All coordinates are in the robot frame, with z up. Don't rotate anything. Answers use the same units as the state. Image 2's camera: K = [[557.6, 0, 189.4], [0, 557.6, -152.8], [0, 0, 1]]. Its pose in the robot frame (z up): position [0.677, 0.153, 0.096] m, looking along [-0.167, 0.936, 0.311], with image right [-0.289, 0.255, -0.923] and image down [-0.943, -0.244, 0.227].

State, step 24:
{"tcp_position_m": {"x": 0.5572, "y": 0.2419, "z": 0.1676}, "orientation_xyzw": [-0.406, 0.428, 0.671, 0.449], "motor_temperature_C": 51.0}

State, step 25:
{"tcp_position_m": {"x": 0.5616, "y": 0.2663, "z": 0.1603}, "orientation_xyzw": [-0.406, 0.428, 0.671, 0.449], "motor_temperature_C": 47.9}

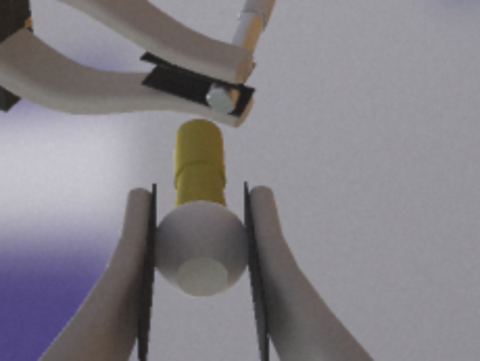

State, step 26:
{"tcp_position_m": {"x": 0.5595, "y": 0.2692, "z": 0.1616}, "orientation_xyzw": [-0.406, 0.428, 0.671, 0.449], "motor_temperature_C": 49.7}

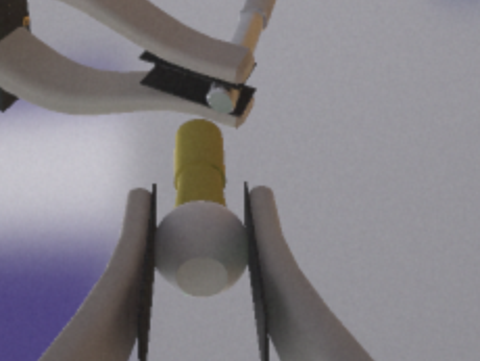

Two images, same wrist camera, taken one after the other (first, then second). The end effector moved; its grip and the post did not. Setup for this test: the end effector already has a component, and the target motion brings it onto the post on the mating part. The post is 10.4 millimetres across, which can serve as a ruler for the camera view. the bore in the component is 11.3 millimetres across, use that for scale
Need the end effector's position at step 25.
{"x": 0.5616, "y": 0.2663, "z": 0.1603}

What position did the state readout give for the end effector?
{"x": 0.5595, "y": 0.2692, "z": 0.1616}
